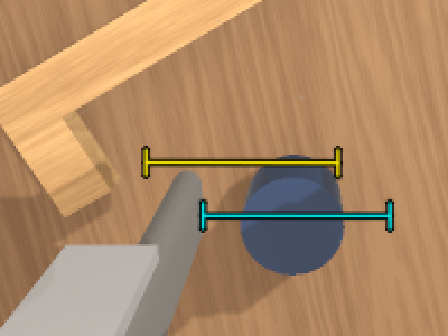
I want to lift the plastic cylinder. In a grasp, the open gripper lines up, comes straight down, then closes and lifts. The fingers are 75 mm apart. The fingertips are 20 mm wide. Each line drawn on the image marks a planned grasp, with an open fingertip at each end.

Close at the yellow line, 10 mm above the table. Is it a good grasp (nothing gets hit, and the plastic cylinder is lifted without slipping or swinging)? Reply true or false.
false
